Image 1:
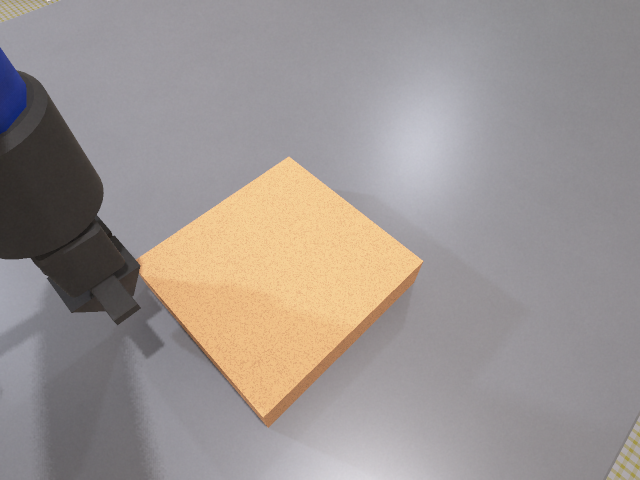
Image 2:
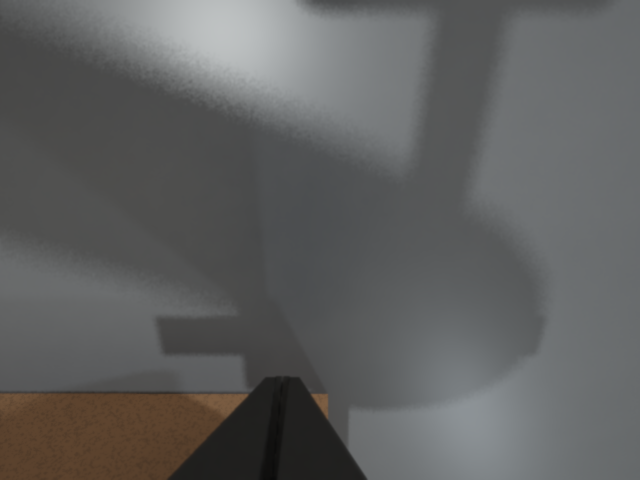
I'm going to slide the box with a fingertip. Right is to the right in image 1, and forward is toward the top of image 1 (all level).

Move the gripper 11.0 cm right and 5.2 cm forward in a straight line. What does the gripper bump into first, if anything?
The box
